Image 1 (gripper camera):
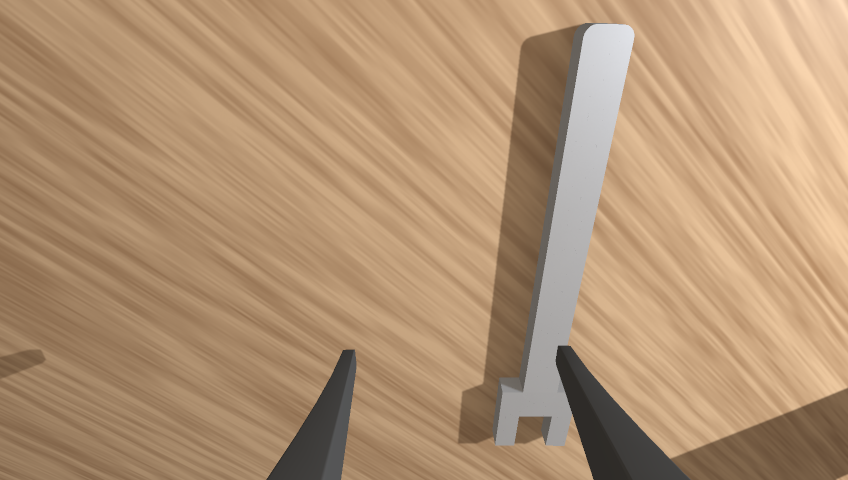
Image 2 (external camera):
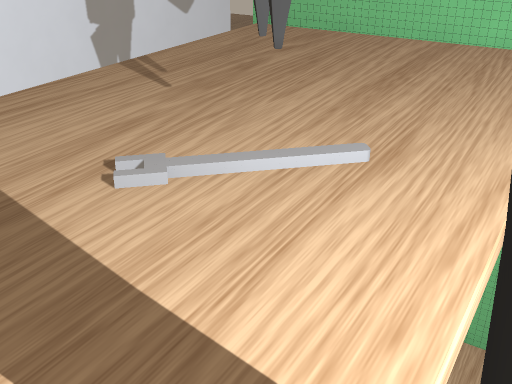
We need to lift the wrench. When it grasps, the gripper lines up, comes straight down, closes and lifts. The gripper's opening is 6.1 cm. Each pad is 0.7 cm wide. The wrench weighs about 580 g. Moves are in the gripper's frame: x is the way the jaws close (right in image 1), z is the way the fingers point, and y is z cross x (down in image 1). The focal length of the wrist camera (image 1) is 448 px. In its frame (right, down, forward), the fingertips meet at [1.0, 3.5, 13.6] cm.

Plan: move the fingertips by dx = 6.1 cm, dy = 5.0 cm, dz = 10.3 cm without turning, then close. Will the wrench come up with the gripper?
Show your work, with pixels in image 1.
Open fingertips: [494, 295] and [603, 293]
Their height above the table: 0.4 cm
Way in: clear.
The fingers overlap it by 0.8 cm from their tips.
Width at the pads: 2.1 cm
Once gripped, the pads press on it head-on.
Weight: about 580 g
Center of mass: [554, 297], 0.1 cm horizontally from the middle of where it's gripped
The pads can hold that.
Answer: Yes

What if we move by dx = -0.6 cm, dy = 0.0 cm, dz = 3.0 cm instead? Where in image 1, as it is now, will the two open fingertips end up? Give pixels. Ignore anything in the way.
[348, 300] and [517, 297]

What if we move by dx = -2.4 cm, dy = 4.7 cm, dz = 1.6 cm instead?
[308, 422] and [467, 419]
